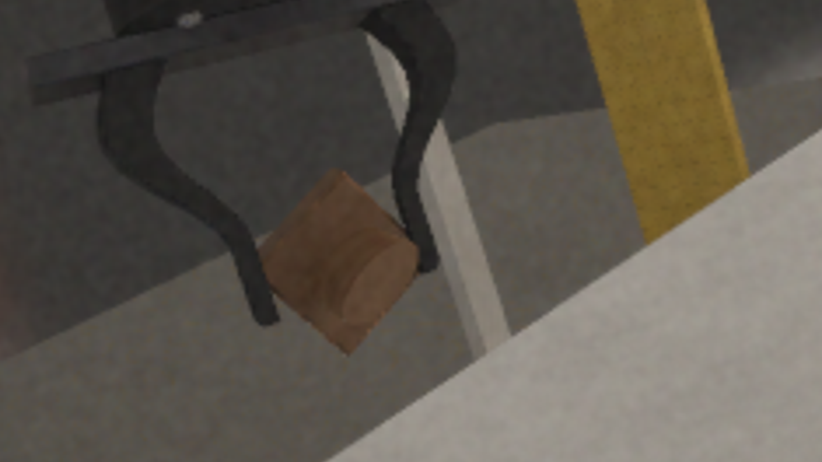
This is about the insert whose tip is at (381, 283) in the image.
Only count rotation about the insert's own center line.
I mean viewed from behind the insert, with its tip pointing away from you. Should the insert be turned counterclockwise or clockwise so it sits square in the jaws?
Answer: Counterclockwise
